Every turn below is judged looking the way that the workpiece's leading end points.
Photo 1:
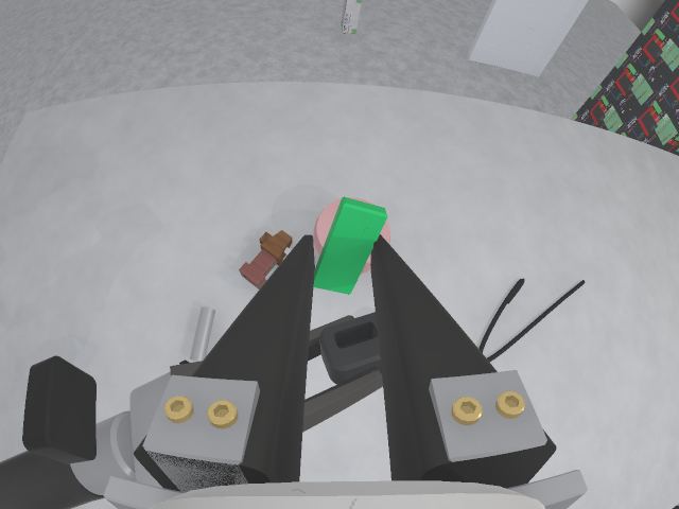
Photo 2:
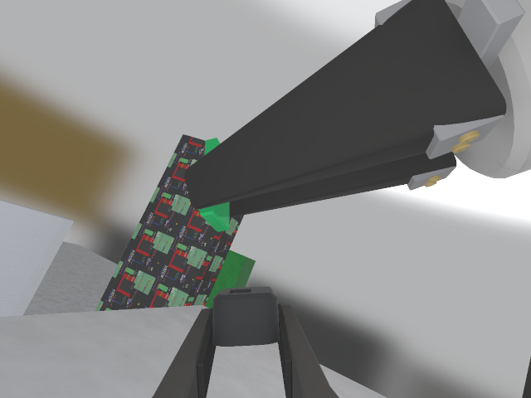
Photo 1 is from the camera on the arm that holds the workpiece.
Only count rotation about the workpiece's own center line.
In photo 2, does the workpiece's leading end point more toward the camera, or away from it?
Toward
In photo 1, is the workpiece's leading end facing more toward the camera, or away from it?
Away
